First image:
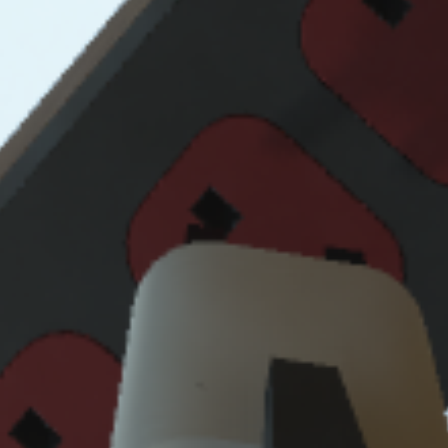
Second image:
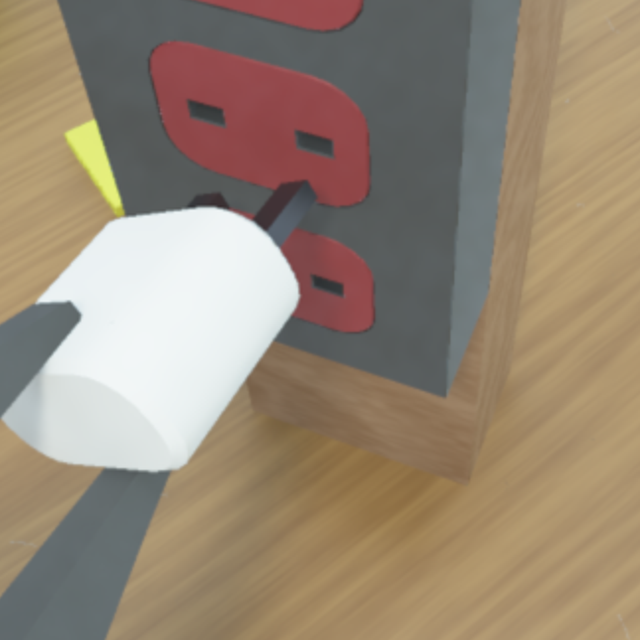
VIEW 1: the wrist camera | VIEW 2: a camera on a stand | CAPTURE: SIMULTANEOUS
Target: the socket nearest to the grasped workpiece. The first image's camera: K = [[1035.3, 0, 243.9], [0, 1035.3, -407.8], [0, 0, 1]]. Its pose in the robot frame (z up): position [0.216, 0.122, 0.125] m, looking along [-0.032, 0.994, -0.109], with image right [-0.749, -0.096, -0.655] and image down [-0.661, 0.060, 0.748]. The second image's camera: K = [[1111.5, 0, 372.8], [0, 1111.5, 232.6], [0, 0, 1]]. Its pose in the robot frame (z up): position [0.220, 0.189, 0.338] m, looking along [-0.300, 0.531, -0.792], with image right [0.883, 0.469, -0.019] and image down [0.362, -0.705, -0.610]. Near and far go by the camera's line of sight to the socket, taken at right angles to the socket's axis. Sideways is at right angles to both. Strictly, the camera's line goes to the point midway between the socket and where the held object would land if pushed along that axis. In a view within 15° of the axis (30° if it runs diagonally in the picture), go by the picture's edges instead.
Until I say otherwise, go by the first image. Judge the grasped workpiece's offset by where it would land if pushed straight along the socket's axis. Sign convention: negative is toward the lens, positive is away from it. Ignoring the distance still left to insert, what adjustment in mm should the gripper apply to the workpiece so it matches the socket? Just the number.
6.5
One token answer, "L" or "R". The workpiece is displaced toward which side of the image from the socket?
R
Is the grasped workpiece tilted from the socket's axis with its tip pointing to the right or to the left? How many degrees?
right, 1°
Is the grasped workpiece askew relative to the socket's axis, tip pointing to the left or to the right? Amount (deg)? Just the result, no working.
right, 1°
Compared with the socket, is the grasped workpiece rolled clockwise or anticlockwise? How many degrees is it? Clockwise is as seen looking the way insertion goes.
anticlockwise, 32°
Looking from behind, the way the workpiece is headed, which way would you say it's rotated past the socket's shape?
Counterclockwise.
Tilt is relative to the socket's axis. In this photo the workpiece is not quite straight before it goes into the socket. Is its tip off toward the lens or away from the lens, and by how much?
Toward the lens, 8°
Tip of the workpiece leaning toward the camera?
Yes
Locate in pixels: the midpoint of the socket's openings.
(265, 259)
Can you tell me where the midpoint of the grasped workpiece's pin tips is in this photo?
(273, 247)
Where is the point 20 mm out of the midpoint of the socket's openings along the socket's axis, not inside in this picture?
(269, 326)
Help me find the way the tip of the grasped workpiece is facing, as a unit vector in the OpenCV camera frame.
[0.00, 0.00, 1.00]
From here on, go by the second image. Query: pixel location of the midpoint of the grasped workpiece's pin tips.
(256, 194)
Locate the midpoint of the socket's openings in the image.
(259, 128)
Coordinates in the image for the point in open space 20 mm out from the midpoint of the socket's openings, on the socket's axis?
(211, 207)
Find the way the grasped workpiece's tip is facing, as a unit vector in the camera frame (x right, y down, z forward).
[0.44, -0.65, 0.62]
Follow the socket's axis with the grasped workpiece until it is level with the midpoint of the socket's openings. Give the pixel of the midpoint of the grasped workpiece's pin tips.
(280, 154)
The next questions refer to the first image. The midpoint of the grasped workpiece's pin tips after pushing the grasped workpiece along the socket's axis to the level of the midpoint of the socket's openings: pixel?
(271, 217)
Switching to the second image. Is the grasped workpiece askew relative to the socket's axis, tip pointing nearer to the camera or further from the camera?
further
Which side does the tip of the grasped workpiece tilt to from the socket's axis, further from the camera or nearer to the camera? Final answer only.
further
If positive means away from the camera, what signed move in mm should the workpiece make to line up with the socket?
-3.5 mm
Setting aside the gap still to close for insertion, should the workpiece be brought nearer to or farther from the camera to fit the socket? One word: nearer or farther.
nearer
